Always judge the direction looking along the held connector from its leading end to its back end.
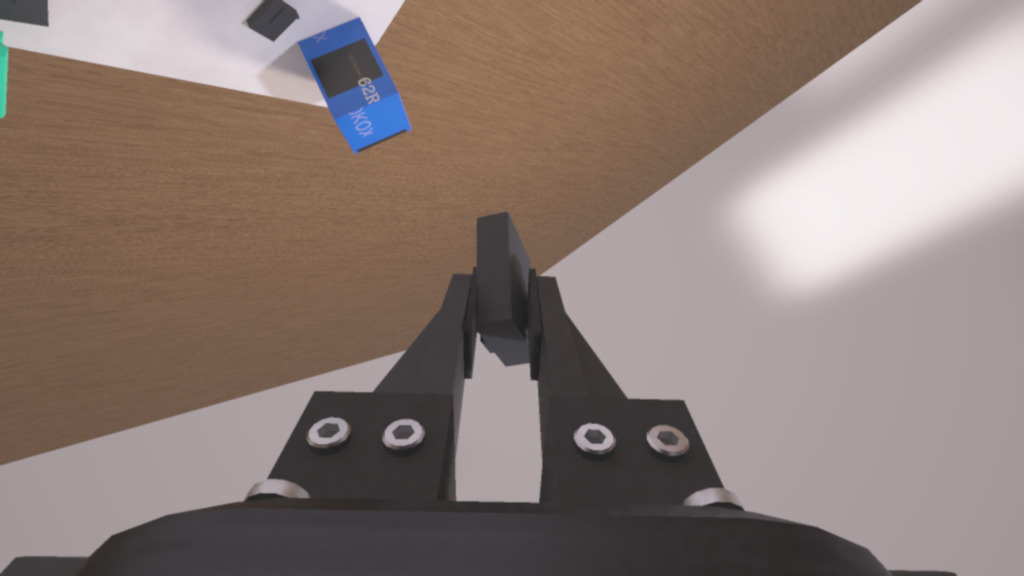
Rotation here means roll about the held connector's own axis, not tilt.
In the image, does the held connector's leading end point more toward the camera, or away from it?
away
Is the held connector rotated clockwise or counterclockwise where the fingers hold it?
clockwise
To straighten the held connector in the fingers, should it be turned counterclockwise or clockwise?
counterclockwise
